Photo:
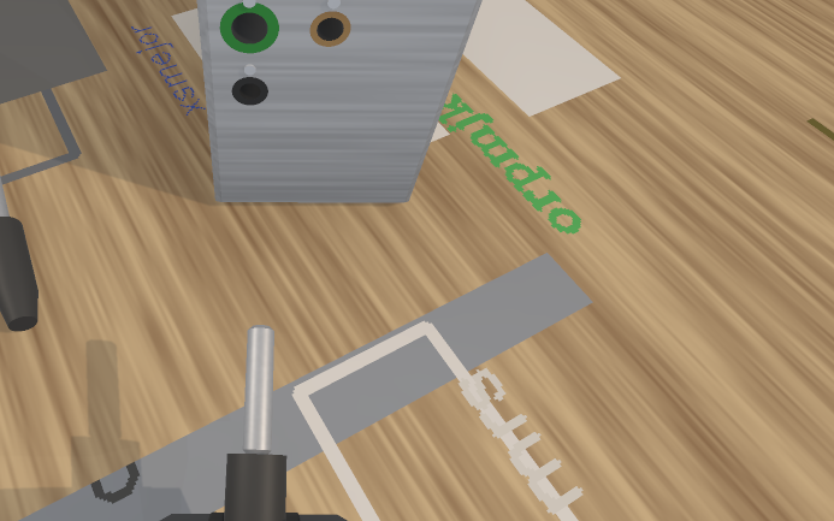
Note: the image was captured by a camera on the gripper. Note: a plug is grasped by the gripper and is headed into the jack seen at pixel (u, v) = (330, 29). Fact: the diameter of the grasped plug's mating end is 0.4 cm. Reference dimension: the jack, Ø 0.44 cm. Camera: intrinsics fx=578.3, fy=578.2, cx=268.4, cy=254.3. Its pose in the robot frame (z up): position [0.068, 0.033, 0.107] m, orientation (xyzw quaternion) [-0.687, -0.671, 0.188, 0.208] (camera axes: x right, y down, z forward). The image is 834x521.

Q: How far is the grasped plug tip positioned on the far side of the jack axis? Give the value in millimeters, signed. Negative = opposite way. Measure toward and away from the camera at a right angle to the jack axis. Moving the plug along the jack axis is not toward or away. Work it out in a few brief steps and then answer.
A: Leading end at (261, 327), jack at (330, 29)
Gap along the axis ≈ 43.1 mm
Pushed straight in, it lands at (259, 119)
Its miss has a component of 84.3 px to the far side
Scale that way ≈ 4.53 px/mm
Offset = 84.3 / 4.53 = 18.6 mm
=> 18.6

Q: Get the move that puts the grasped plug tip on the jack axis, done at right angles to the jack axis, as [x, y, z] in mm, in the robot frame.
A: [0.2, 11.2, 19.8]

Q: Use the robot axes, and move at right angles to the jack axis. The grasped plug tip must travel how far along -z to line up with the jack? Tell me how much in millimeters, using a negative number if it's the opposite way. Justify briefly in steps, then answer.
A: Move right ≈ 13.0 mm, along [0.02, 1.00, 0.10]
Move to the far side ≈ -18.6 mm, along [0.00, 0.10, -1.00]
z: 13.0 × 0.1 + -18.6 × -1.0 = 19.9 mm
=> -19.9

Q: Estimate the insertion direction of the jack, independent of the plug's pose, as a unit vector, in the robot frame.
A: [-1.00, 0.02, 0.00]

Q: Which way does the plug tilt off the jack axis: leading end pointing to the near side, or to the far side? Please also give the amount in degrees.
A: 11° to the near side

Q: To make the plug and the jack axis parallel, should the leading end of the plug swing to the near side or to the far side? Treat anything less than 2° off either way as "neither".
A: far side

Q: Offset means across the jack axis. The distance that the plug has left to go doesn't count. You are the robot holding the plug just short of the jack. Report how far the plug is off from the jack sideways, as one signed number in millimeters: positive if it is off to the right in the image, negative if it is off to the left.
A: -13.0 mm

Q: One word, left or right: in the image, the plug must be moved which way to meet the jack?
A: right
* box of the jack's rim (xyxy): [316, 17, 343, 40]
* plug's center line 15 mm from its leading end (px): (257, 432)
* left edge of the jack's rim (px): (316, 30)
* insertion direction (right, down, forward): [-0.01, -0.84, 0.54]
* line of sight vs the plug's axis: 76°
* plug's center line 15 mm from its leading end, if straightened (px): (261, 428)
